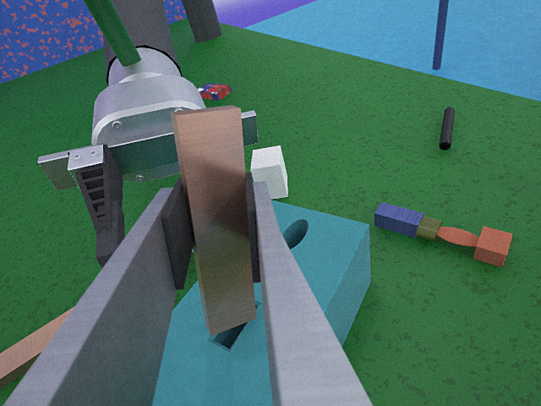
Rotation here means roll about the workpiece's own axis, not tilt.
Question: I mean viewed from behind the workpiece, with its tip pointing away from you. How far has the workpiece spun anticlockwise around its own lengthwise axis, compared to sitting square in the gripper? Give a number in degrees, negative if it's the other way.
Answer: 22
